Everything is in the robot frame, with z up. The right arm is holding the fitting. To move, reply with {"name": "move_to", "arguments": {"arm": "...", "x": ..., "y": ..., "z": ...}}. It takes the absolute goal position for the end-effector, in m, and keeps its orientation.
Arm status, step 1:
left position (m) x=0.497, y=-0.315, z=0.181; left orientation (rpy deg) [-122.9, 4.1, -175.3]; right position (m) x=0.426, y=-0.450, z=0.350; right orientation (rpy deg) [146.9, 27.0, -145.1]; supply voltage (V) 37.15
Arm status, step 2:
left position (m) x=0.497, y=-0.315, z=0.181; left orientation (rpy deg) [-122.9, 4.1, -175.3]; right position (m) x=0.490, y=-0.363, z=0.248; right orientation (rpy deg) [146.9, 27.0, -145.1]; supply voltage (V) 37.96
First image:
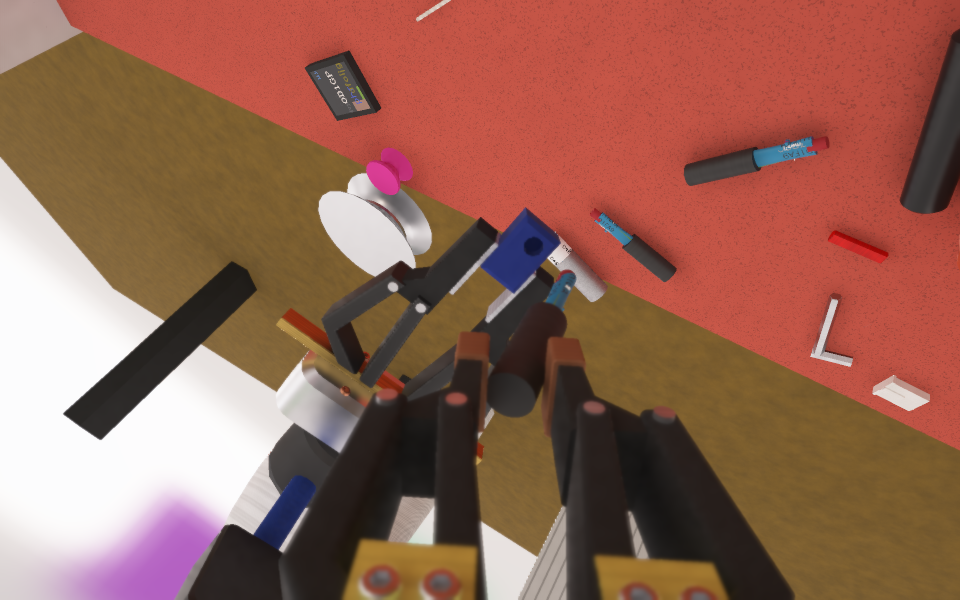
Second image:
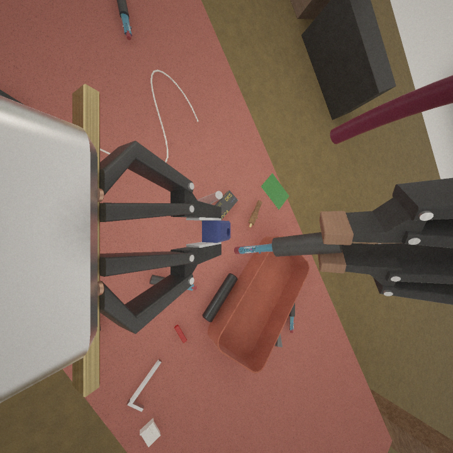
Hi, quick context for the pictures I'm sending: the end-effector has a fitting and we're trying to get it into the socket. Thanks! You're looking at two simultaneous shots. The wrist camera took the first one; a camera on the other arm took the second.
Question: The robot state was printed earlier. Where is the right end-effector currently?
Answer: x=0.490, y=-0.363, z=0.248
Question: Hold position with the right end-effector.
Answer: {"name": "move_to", "arguments": {"arm": "right", "x": 0.490, "y": -0.363, "z": 0.248}}
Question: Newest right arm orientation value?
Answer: [146.9, 27.0, -145.1]
